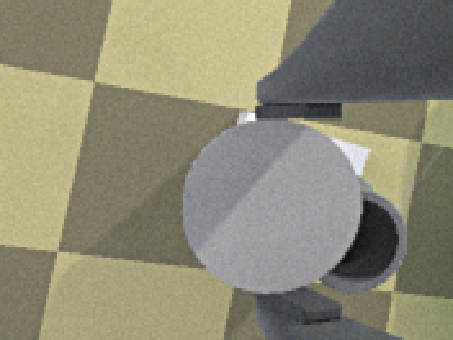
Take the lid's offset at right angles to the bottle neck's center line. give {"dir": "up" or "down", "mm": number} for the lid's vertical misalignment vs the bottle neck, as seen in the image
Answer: {"dir": "up", "mm": 6}
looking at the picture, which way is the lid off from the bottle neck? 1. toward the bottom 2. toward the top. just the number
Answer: 2
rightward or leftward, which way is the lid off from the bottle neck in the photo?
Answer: leftward
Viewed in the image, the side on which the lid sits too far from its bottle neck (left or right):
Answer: Left
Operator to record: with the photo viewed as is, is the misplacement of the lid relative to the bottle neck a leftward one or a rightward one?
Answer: Leftward
